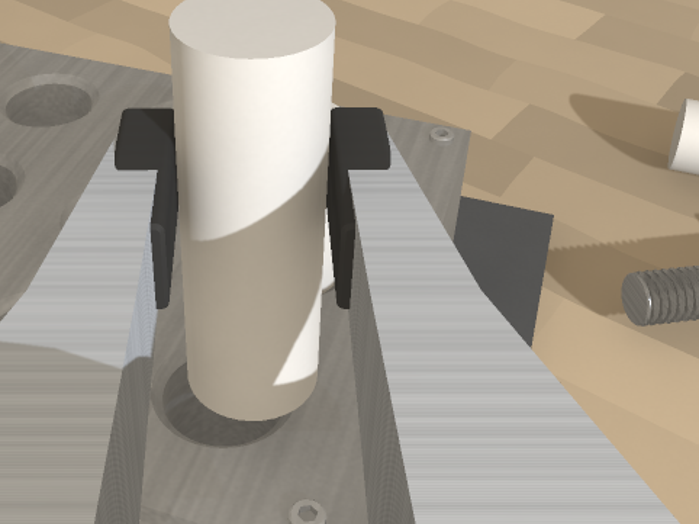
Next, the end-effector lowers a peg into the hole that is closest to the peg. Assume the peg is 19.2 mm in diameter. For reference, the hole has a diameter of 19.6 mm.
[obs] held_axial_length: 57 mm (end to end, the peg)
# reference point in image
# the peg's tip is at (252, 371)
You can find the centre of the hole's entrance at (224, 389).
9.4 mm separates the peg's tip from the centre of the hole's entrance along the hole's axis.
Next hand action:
Shift the peg 0.004 m left and 0.005 m away from the camera. Then slide it straight in.
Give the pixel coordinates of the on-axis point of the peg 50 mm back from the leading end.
(252, 74)
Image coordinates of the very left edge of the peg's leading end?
(187, 371)
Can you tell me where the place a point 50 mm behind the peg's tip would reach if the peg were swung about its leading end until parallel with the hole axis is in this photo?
(256, 78)
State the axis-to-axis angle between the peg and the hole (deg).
1 degree
